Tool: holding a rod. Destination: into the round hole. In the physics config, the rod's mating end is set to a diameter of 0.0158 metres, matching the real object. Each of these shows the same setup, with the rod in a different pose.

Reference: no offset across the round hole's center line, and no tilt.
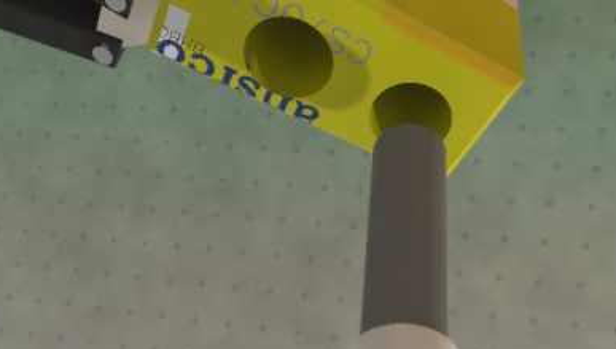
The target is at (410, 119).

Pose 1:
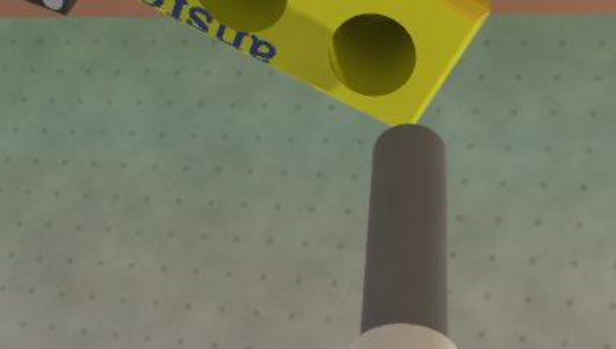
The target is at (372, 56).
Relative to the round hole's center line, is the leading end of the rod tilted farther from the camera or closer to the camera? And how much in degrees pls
closer, 3.2 degrees

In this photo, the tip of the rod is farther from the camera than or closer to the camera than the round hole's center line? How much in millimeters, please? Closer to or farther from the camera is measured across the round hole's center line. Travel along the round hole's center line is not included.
farther, 12.7 mm

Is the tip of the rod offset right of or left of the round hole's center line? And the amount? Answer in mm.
right, 8.8 mm
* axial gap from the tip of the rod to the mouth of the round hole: 14.9 mm

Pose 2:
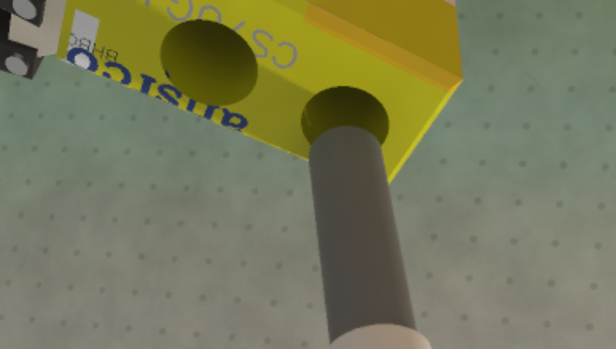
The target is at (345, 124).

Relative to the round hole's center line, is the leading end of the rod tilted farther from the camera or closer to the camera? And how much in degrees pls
farther, 0.7 degrees

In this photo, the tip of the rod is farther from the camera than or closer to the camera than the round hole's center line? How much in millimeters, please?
farther, 5.3 mm

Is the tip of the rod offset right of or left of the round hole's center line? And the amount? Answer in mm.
right, 0.3 mm
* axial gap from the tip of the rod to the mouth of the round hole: 3.7 mm

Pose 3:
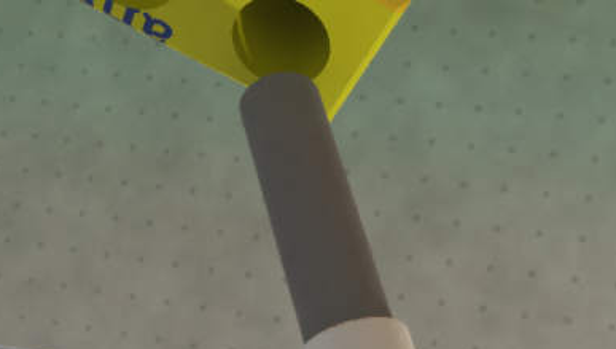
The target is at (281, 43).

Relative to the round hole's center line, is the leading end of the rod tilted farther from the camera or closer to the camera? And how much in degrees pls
closer, 6.2 degrees

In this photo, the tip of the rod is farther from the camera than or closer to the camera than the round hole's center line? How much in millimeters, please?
farther, 7.2 mm

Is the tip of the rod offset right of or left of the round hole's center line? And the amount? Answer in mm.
right, 1.7 mm
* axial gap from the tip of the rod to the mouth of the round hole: 7.9 mm

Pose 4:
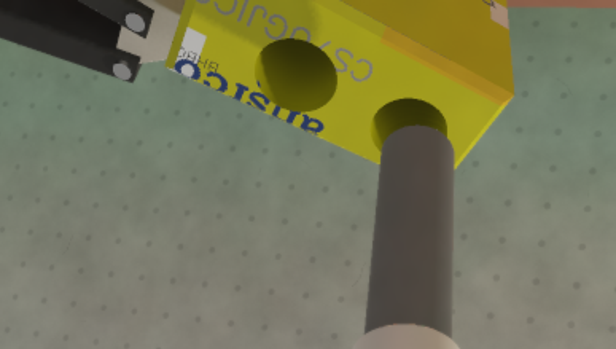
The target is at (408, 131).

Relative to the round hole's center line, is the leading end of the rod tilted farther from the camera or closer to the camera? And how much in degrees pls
farther, 0.3 degrees

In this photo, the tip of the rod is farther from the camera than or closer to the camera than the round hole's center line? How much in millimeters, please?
closer, 9.5 mm

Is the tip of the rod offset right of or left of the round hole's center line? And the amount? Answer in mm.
right, 2.1 mm
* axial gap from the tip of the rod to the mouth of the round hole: 19.9 mm

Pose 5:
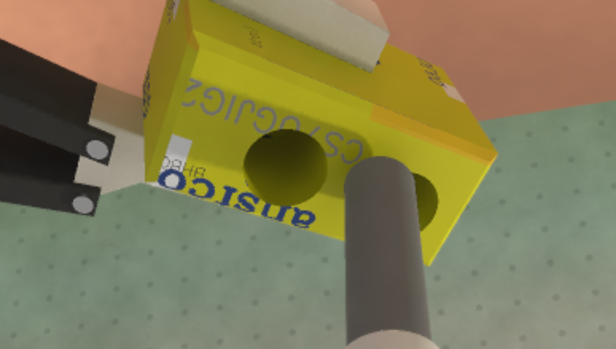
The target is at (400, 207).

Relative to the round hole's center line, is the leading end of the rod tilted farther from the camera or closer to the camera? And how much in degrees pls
closer, 0.6 degrees

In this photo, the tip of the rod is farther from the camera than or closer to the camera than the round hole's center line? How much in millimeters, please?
closer, 10.3 mm

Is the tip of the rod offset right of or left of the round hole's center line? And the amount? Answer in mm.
left, 2.6 mm
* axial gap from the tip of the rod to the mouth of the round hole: 4.1 mm
